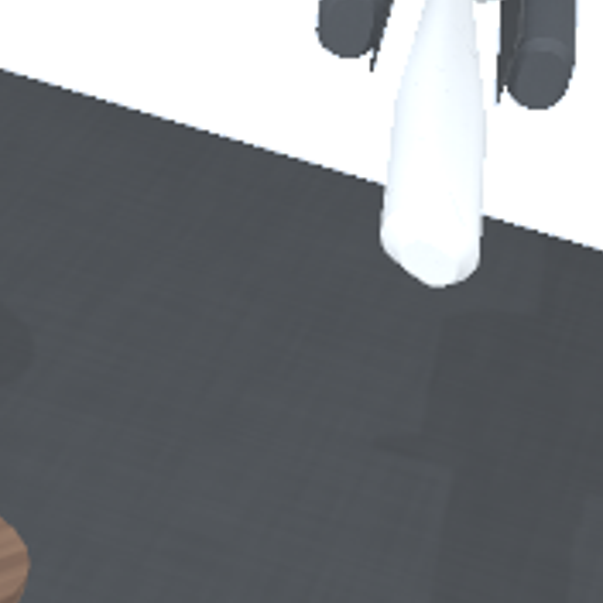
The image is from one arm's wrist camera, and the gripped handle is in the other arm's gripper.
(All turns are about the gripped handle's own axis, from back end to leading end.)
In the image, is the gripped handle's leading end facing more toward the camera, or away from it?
Toward
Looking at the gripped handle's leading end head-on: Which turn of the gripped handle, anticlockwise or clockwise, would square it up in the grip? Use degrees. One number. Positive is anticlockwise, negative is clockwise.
22
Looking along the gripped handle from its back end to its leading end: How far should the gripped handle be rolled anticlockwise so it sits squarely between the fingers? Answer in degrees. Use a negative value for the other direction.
-22
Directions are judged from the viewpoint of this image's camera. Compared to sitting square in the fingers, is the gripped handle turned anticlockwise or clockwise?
Clockwise
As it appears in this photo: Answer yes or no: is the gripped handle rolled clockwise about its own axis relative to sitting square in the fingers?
Yes
